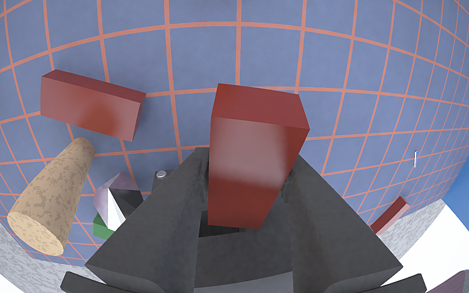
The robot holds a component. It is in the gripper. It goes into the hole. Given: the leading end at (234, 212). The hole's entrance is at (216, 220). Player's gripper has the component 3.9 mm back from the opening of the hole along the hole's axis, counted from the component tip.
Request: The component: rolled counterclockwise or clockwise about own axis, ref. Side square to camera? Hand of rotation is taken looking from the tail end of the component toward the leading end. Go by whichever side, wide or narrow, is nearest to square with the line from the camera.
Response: counterclockwise

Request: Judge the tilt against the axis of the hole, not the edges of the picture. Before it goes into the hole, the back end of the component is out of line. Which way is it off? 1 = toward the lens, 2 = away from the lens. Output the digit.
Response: 1

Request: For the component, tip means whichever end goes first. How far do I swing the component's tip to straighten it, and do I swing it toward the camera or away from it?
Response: 14°, toward the camera

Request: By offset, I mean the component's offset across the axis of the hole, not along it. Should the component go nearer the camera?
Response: Yes

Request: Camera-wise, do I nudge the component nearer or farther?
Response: nearer

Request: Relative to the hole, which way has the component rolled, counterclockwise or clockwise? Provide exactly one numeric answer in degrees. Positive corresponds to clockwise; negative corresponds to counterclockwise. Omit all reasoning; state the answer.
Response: +12

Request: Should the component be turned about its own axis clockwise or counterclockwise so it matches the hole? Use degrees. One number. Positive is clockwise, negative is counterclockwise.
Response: -12

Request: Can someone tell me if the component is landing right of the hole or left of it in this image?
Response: It's landing right of it.

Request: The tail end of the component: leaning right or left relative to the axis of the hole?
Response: right

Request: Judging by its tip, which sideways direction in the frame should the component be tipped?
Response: Right

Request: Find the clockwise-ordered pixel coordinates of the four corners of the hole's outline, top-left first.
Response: (191, 211), (238, 204), (244, 229), (192, 236)

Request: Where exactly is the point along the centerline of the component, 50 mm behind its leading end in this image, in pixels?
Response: (251, 143)

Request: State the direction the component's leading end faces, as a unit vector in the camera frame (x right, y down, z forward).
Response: [-0.11, 0.68, 0.73]

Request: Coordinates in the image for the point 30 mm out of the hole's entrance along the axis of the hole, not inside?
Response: (210, 176)

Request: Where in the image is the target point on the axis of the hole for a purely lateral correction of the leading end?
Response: (216, 215)

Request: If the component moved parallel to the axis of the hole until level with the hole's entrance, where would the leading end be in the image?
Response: (234, 217)
